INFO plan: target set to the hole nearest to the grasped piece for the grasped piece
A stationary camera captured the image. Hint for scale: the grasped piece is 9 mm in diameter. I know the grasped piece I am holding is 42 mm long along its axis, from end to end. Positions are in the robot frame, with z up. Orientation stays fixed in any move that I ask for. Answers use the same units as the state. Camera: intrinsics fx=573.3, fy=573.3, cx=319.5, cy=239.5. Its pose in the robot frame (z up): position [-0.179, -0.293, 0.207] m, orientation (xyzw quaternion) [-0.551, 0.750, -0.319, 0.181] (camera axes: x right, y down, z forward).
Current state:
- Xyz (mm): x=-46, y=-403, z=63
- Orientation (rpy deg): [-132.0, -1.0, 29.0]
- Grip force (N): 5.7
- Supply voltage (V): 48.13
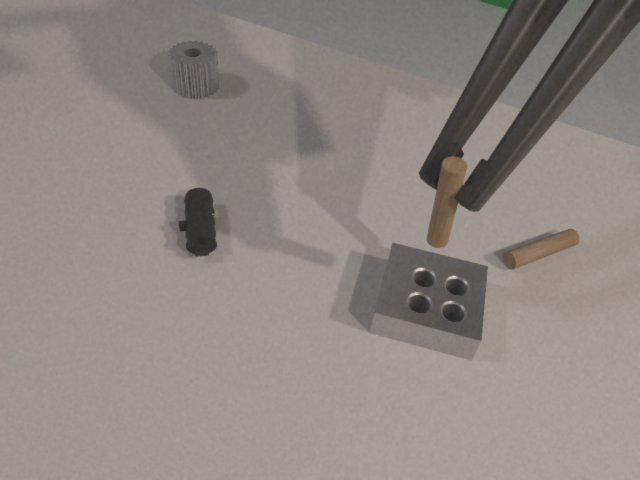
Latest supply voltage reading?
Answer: 48.13 V
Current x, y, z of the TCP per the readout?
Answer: x=-46, y=-403, z=63
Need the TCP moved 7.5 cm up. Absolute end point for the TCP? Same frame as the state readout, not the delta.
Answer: x=-46, y=-403, z=138
